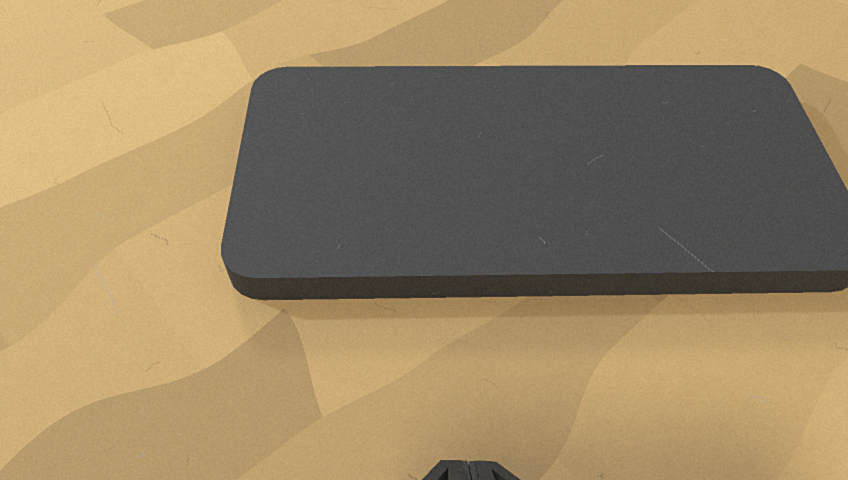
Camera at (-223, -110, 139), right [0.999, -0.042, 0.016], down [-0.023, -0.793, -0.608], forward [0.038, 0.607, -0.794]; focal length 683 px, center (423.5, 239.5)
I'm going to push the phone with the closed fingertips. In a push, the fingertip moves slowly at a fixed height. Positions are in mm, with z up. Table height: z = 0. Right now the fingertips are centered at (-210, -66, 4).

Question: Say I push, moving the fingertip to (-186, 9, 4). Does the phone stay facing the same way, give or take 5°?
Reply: Yes
